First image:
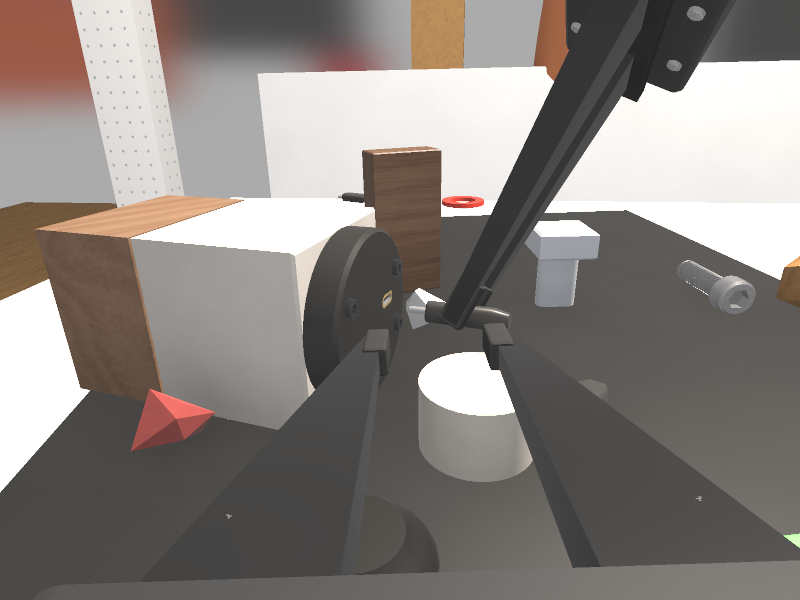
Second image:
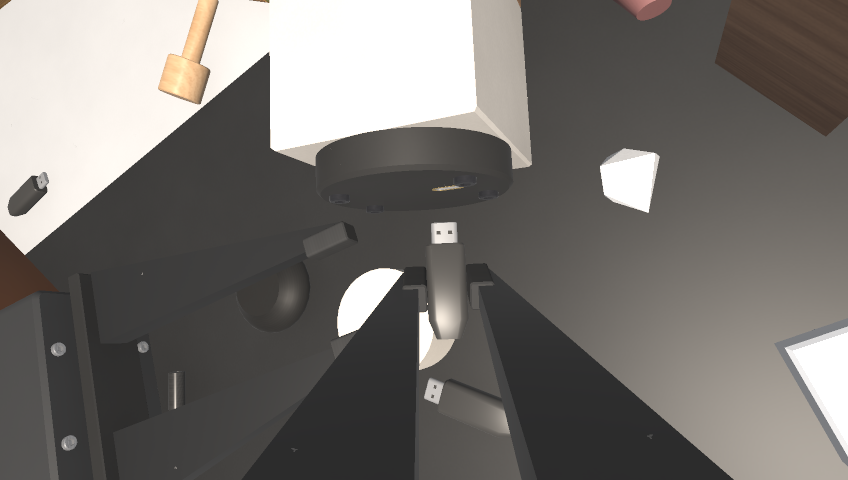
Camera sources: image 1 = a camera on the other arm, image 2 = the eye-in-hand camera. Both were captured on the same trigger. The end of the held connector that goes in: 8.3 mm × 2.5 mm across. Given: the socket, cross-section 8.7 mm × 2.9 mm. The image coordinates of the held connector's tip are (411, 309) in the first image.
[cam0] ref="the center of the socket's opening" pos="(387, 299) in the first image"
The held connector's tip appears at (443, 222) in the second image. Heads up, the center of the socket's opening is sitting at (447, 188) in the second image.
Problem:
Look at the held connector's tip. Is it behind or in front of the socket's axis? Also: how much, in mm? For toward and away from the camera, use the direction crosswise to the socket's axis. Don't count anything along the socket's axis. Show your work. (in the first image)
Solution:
The first image: tip at (411, 309), socket at (387, 299)
The second image: tip at (443, 222), socket at (447, 188)
Let g be the gap along the axis, d the offset away from the first image's camera, and s the offset downward in the first image
s ≈ 2.7 mm
In the first image it looks 9.4 mm out along the axis: 0.94 g + 0.34 d = 9.4
In the second image it looks -1.9 mm across the axis (right is positive): 1.0 d - 0.06 s = -1.9
Solving: g = 10.6 mm, d = -1.7 mm
Answer: 1.7 mm in front
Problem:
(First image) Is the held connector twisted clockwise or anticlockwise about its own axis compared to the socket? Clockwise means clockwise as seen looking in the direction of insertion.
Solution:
Clockwise
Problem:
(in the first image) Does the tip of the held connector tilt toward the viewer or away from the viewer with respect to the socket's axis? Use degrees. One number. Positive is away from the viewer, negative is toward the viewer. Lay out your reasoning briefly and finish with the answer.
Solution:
If it were straight, the held connector would be seen about 73° from end-on
It's seen about 73° from end-on
Its back end leans 73 - 73 = 0°
Answer: 0
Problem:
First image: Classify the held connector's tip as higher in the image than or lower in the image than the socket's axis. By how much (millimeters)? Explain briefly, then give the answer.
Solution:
Tip at (411, 309), socket at (387, 299)
Gap along the axis ≈ 10.6 mm
Pushed straight in, it lands at (384, 306)
Its miss has a component of 7.0 px toward the bottom of the picture
Scale that way ≈ 2.61 px/mm
Offset = 7.0 / 2.61 = 2.7 mm
Answer: 2.7 mm lower
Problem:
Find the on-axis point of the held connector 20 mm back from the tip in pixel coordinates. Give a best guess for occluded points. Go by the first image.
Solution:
(463, 315)
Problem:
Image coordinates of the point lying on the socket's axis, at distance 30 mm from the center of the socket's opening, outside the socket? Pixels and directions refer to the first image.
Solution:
(463, 308)
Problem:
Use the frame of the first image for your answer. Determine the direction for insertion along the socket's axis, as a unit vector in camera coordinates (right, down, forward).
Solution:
[-0.94, -0.11, 0.32]
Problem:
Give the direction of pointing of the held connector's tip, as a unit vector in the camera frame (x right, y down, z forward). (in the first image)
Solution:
[-0.94, -0.11, 0.32]
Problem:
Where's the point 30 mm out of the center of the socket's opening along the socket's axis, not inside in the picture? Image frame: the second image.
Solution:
(452, 282)
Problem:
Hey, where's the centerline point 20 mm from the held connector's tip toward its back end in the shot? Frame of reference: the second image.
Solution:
(446, 285)
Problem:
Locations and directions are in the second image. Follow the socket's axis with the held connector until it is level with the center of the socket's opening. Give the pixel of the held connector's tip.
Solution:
(442, 190)
